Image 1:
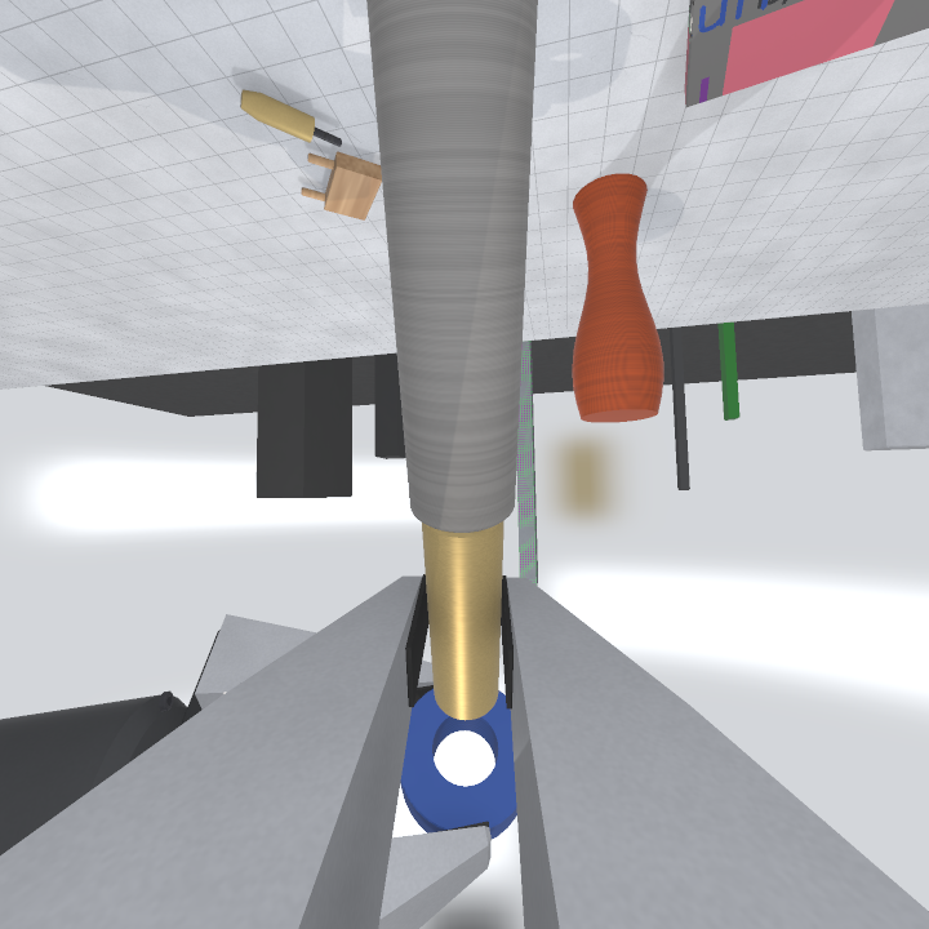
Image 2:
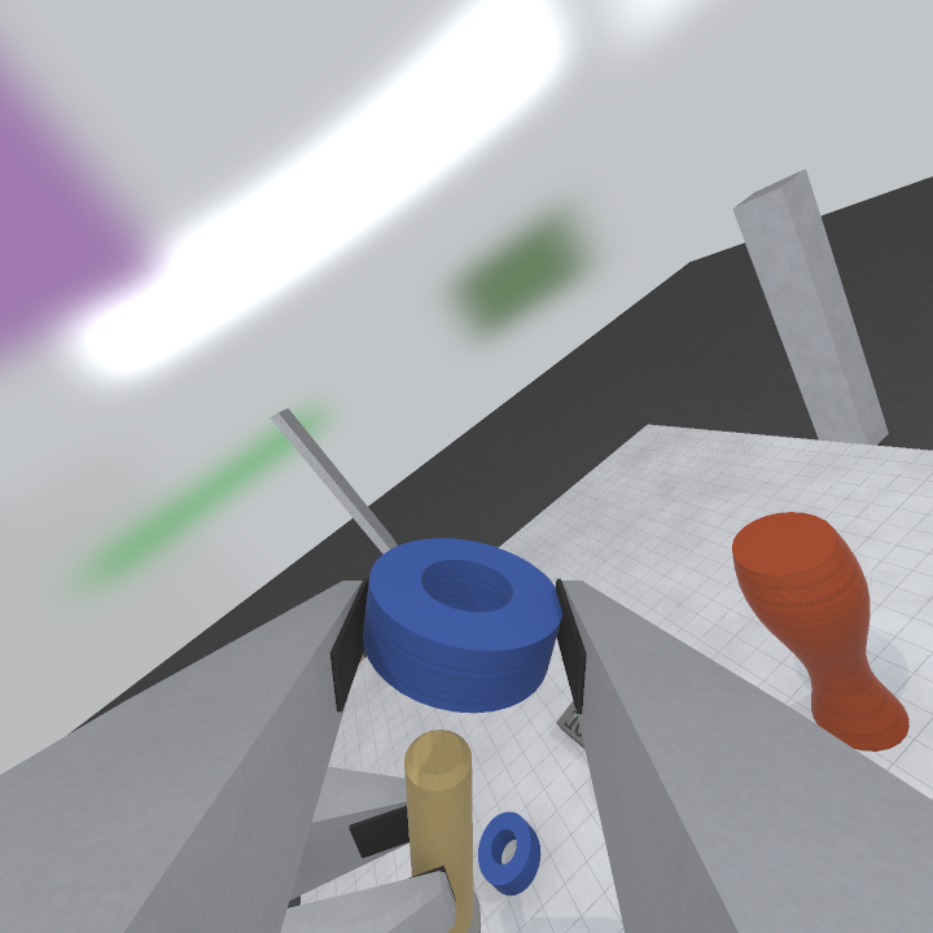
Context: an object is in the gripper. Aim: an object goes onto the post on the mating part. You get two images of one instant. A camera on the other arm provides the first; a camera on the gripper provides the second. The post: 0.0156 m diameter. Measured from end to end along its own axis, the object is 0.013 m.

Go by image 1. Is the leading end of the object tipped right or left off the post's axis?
right
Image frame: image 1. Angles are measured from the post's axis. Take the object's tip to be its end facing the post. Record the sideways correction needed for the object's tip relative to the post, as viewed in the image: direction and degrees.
Left, 2°
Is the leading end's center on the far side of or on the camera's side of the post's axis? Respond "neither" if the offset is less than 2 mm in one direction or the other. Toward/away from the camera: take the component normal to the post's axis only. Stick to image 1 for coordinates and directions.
far side
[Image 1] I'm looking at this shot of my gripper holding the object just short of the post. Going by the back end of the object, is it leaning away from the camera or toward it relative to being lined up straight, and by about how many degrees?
Away from the camera, 10°
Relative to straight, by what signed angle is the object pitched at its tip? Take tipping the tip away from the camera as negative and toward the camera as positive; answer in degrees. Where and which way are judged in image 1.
+10°
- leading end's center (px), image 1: (465, 747)
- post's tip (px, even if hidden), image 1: (466, 694)
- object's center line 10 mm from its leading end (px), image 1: (464, 760)
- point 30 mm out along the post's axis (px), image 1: (467, 763)
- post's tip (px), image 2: (437, 751)
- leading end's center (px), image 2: (456, 637)
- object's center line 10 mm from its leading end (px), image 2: (464, 597)
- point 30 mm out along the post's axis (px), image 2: (433, 641)
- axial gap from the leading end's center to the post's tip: 30.7 mm
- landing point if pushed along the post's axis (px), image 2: (459, 751)
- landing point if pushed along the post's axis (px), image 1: (463, 676)
